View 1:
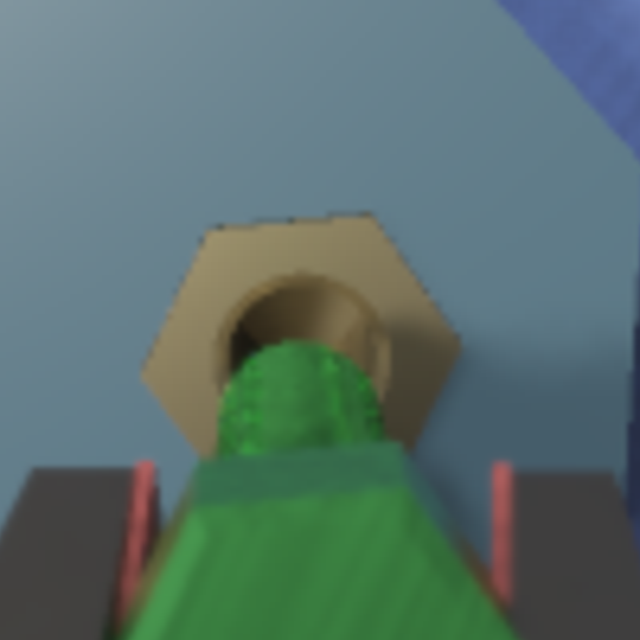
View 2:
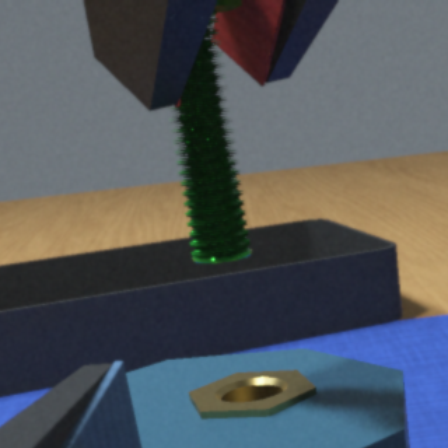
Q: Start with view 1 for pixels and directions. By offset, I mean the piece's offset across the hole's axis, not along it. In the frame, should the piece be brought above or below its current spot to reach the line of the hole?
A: Below
